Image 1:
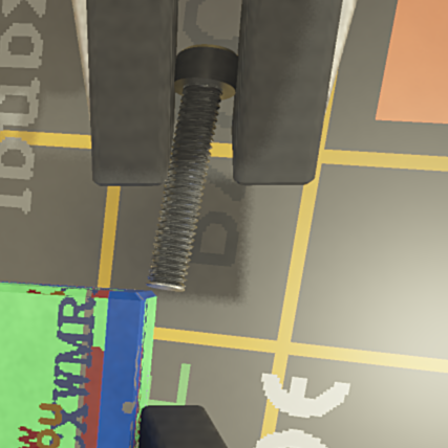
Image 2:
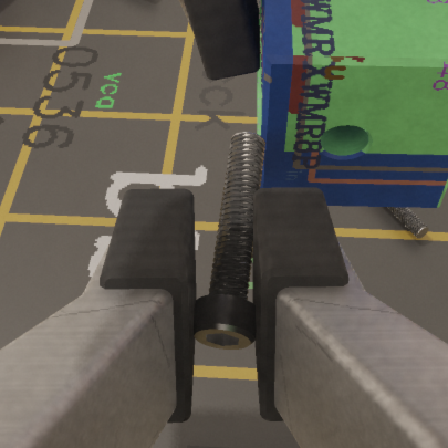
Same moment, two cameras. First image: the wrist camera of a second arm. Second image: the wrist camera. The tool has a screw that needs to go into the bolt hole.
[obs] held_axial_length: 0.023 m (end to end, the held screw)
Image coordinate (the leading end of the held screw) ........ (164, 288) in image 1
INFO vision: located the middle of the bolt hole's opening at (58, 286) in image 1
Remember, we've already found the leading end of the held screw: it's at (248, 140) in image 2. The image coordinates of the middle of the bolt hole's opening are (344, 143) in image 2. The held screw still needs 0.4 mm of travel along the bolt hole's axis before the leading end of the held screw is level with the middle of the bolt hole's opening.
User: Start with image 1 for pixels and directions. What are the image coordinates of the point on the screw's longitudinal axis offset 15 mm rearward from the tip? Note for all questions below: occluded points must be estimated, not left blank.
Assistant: (193, 137)

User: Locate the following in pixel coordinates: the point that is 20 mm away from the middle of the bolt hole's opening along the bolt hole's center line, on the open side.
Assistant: (72, 86)

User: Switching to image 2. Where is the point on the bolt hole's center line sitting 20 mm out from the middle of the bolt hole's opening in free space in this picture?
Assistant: (359, 304)

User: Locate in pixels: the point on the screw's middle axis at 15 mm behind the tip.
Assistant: (232, 263)

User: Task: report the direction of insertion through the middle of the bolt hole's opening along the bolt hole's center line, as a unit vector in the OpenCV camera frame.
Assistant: [0.02, -0.78, 0.62]

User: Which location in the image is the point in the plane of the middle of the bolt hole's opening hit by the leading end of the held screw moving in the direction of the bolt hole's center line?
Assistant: (248, 137)

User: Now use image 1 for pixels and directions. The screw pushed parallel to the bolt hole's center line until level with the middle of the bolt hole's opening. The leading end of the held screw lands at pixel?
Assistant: (164, 292)

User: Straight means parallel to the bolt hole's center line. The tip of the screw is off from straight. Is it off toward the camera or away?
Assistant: toward

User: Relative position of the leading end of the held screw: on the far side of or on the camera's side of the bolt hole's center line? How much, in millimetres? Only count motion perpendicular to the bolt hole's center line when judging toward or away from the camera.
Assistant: 1.8 mm to the camera's side

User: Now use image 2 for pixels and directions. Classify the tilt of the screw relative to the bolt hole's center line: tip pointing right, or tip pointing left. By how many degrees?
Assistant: 6° right

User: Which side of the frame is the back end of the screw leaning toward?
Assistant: Left

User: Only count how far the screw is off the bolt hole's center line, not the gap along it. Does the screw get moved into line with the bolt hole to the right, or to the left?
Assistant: right

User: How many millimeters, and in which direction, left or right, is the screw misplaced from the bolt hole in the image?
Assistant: 10.7 mm, left
